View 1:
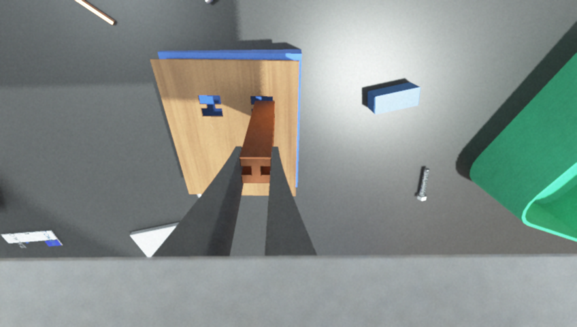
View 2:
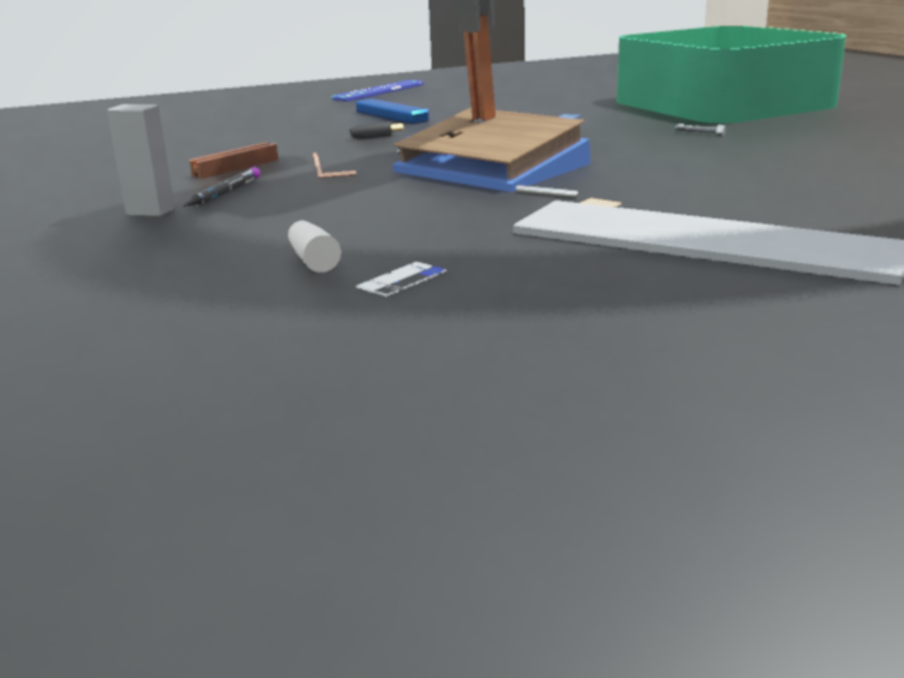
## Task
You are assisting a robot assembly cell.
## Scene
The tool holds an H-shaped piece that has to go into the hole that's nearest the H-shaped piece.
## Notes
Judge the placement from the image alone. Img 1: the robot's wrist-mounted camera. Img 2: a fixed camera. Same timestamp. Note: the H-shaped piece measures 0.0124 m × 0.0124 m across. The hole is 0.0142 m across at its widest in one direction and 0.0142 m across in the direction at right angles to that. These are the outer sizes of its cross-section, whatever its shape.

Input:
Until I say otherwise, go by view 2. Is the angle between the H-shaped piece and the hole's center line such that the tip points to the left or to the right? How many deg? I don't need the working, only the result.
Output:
Left, 1 degree

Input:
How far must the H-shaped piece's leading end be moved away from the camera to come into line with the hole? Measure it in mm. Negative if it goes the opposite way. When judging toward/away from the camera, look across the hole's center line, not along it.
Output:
-0.4

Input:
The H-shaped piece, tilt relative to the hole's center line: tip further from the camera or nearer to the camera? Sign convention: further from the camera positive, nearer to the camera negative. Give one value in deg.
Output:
-3

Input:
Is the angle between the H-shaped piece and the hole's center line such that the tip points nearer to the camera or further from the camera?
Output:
Nearer

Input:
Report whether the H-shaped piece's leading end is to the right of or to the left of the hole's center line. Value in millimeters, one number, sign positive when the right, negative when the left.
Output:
+2.7

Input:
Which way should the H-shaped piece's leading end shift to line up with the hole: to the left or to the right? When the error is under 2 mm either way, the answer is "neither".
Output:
Left

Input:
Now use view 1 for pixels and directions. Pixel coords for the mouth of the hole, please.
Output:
(262, 107)

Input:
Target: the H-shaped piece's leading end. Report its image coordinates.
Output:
(265, 110)

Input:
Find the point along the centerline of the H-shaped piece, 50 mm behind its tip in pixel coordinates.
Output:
(259, 146)

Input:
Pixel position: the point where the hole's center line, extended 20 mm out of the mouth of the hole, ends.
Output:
(258, 119)

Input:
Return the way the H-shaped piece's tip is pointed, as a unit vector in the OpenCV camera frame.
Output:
[-0.03, -0.55, 0.84]

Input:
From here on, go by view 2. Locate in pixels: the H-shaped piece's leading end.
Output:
(484, 118)

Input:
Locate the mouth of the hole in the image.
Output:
(480, 120)

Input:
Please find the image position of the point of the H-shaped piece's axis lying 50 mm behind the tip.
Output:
(477, 48)

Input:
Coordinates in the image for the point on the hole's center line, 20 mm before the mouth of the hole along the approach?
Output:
(477, 92)

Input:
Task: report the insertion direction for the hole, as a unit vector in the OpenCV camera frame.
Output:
[0.13, 0.86, 0.49]

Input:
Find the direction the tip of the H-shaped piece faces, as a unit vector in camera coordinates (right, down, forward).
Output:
[0.11, 0.89, 0.45]

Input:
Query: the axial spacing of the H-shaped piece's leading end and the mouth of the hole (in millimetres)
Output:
0.6 mm

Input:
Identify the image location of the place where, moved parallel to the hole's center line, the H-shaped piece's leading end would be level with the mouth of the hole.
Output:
(484, 119)

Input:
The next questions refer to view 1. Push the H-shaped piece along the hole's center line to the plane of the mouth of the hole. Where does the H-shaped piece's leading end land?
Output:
(265, 109)

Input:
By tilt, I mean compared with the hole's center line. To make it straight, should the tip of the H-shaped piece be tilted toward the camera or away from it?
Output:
The tip should be tilted 2° toward the camera.

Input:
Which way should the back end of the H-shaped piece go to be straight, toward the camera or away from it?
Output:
Away from the camera, by 2°.
